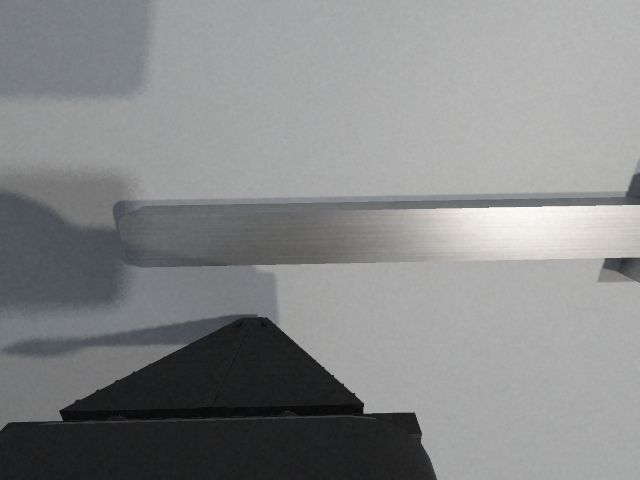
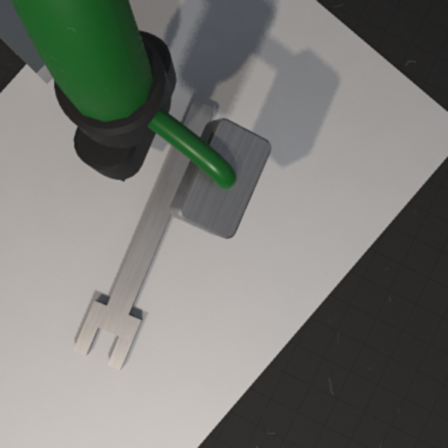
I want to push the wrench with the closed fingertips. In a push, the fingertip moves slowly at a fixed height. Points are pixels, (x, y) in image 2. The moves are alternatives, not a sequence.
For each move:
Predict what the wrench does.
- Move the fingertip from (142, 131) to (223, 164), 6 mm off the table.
It slides, and turns clockwise by about 20° (seen from above).
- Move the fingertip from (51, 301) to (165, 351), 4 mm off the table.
It slides, and turns counterclockwise by about 30° (seen from above).
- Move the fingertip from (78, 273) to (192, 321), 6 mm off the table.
It slides, and turns counterclockwise by about 35° (seen from above).
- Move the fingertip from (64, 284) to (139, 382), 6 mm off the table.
It slides, and turns counterclockwise by about 25° (seen from above).
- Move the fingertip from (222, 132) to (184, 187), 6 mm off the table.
It slides along with almost no turn.
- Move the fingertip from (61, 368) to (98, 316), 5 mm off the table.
It slides along with almost no turn.
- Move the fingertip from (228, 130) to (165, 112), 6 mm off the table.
It slides, and turns counterclockwise by about 15° (seen from above).
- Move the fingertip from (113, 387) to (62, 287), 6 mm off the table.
It slides, and turns clockwise by about 25° (seen from above).
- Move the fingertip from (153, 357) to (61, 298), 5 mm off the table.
It slides, and turns clockwise by about 30° (seen from above).
